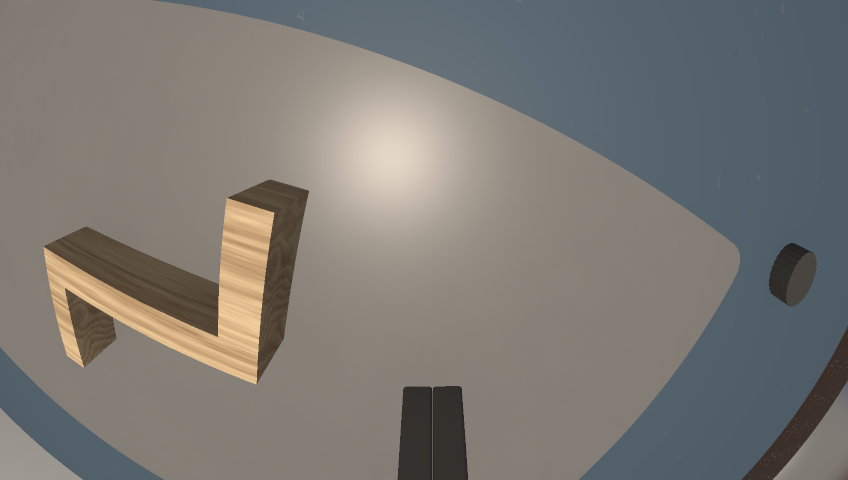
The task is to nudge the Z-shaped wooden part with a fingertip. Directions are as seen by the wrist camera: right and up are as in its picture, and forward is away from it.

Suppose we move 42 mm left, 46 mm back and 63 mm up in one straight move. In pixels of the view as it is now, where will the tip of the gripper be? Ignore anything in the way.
(260, 218)

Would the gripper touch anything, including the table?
No
